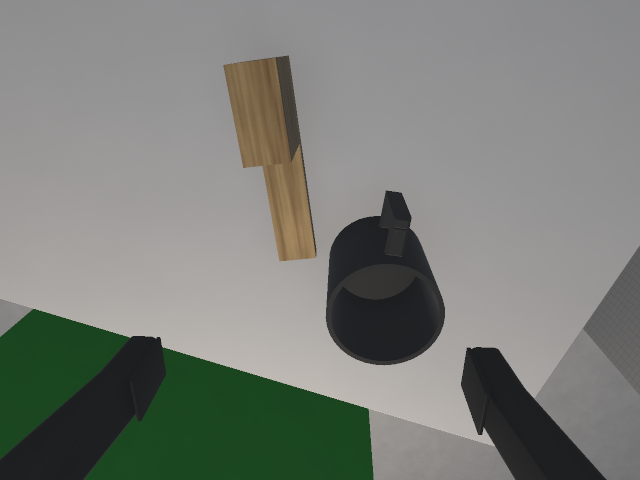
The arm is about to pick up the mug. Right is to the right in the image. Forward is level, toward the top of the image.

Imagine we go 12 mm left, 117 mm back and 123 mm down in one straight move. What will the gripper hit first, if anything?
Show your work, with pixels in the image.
Path of the gripper's tip: [311, 360] to [306, 385]
Height above the table: 224 mm to 101 mm
Nothing is in the way.
Answer: Nothing
